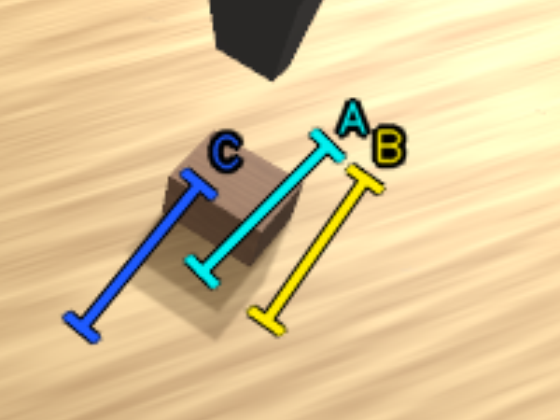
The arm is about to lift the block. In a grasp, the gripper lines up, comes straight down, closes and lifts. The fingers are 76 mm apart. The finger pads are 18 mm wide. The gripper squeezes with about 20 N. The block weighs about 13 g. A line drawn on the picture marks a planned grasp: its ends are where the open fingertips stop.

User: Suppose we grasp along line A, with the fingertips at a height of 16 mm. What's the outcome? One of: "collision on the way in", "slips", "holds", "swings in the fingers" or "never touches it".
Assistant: holds
